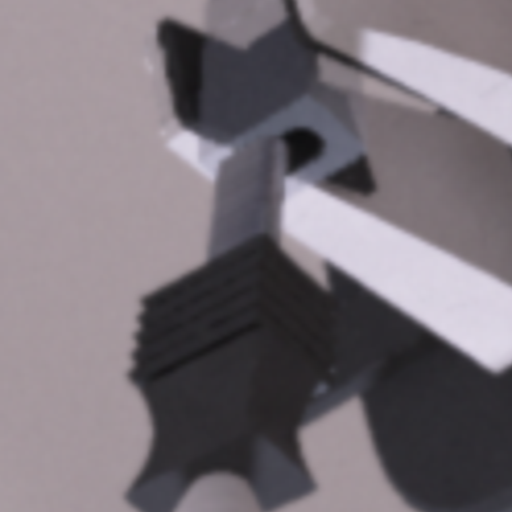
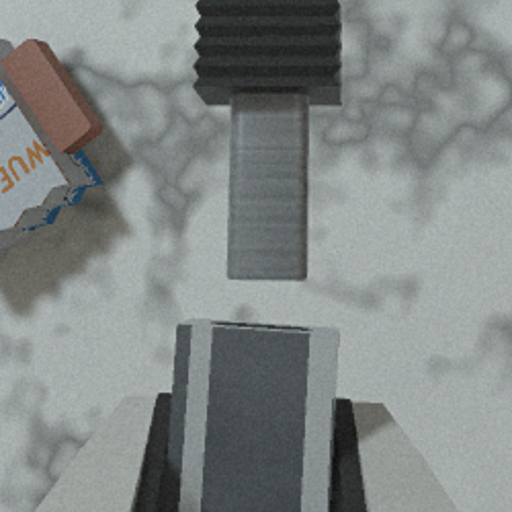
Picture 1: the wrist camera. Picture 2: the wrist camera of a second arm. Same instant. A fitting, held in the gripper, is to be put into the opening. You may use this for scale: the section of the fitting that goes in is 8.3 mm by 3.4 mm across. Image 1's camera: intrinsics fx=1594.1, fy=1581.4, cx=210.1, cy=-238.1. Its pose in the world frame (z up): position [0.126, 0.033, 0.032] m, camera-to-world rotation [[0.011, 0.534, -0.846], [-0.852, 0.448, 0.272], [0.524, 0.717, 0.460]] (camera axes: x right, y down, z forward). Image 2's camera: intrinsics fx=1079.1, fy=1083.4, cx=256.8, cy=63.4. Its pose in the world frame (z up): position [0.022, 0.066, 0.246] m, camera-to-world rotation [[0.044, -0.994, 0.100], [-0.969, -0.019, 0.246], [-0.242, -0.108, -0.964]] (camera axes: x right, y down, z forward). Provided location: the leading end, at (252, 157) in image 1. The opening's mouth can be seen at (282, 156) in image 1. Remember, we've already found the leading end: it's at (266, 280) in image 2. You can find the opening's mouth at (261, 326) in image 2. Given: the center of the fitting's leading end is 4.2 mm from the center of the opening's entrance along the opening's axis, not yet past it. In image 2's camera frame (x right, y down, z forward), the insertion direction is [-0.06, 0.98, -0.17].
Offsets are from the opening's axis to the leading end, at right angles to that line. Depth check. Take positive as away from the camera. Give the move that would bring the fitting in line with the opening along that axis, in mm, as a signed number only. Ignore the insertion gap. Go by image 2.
-5

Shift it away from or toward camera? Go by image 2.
Toward

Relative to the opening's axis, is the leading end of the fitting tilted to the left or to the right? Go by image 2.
Right

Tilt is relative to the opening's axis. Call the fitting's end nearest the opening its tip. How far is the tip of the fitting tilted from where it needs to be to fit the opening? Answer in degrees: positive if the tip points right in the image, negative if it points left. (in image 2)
+2°
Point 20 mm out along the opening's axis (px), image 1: (285, 304)
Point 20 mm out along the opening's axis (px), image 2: (273, 120)
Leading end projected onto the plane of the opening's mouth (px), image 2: (264, 323)
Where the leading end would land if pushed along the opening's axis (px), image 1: (252, 129)
